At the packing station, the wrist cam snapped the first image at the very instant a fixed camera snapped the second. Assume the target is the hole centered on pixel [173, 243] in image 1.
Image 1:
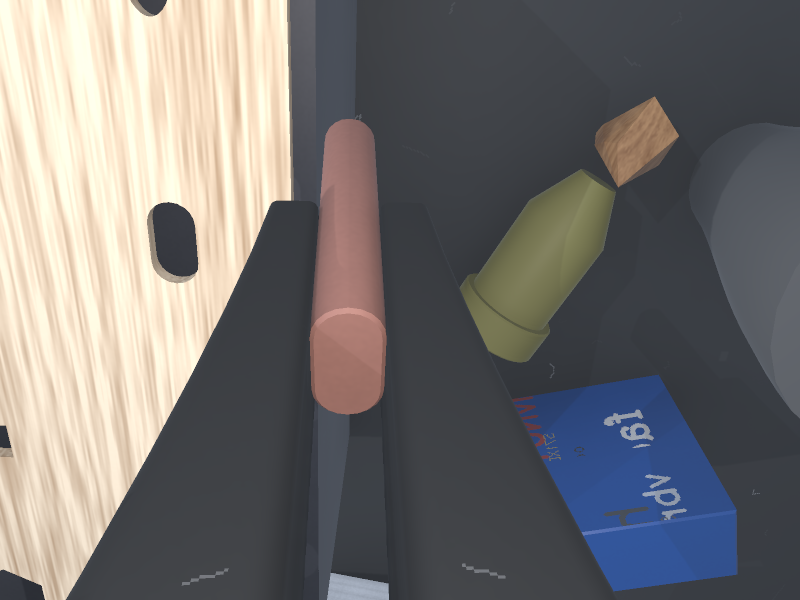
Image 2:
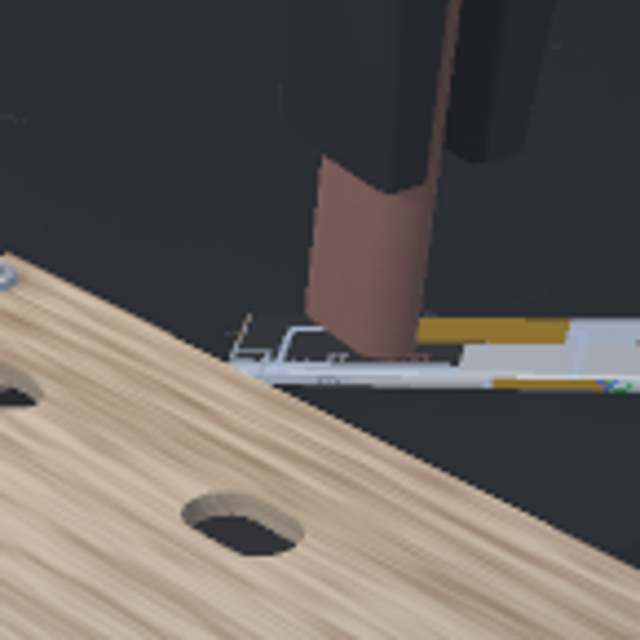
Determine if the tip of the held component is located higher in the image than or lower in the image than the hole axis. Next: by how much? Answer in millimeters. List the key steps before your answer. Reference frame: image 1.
Tip at (349, 161), hole at (173, 243)
Gap along the axis ≈ 4.0 mm
Pushed straight in, it lands at (351, 154)
Its miss has a component of 90.3 px toward the top of the picture
Scale that way ≈ 6.21 px/mm
Offset = 90.3 / 6.21 = 14.5 mm
Final answer: 14.5 mm higher

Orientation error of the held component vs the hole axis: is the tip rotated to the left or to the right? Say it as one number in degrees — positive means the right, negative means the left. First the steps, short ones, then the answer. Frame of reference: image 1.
Tip at (349, 161)
30 mm back along its center line: (348, 278)
If it were straight, that would be at (326, 235)
The difference has a component of 19.7 px to the right
At about 9.14 px/mm, that's 19.7 / 9.14 = 2.2 mm
Its back end leans asin(2.2 / 30) = 4° that way, so its tip points to the left
Final answer: -4

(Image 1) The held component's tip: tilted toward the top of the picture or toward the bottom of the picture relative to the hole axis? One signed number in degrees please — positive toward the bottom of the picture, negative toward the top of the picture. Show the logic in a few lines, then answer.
Tip at (349, 161)
30 mm back along its center line: (348, 278)
If it were straight, that would be at (326, 235)
The difference has a component of 45.0 px toward the bottom of the picture
At about 8.47 px/mm, that's 45.0 / 8.47 = 5.3 mm
Its back end leans asin(5.3 / 30) = 10° that way, so its tip points toward the top of the picture
Final answer: -10

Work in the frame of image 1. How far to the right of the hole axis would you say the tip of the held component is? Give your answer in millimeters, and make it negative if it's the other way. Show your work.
Tip at (349, 161), hole at (173, 243)
Gap along the axis ≈ 4.0 mm
Pushed straight in, it lands at (351, 154)
Its miss has a component of 186.8 px to the right
Scale that way ≈ 6.42 px/mm
Offset = 186.8 / 6.42 = 29.1 mm
Final answer: 29.1

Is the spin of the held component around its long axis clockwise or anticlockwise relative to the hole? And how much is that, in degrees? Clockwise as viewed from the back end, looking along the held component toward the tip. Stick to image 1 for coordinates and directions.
0°

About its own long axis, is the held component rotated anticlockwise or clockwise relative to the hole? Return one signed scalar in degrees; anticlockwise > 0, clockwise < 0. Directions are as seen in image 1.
0
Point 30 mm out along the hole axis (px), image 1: (97, 334)
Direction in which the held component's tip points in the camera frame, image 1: [-0.05, -0.59, 0.81]
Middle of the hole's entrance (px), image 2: (242, 523)
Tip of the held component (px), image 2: (360, 329)
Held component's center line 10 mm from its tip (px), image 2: (370, 243)
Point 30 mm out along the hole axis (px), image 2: (212, 229)
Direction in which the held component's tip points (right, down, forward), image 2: [-0.07, 0.89, 0.45]
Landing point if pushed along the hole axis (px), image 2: (363, 364)

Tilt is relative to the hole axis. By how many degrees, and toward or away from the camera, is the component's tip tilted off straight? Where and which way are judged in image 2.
5 degrees, away from the camera.

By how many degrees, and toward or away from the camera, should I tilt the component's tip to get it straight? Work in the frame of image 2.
5 degrees, toward the camera.
